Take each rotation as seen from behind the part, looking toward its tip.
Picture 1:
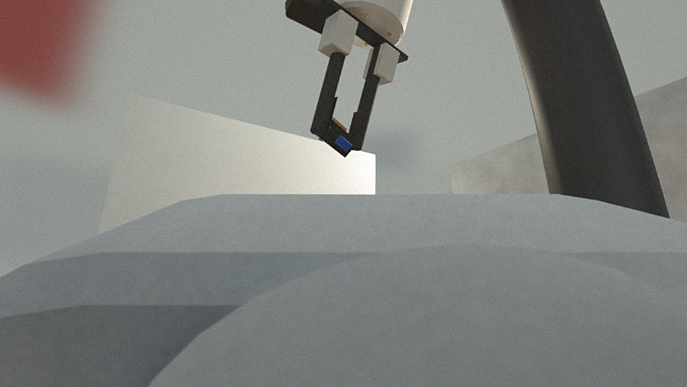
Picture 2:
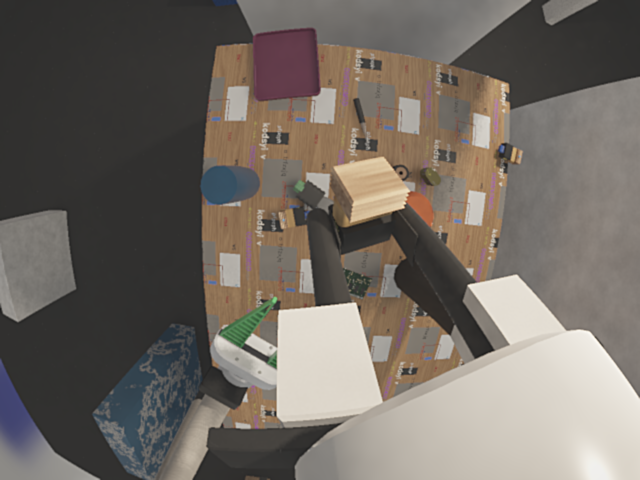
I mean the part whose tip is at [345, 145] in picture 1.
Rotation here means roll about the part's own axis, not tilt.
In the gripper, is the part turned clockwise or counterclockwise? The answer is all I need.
Counterclockwise
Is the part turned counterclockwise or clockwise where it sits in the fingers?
Counterclockwise
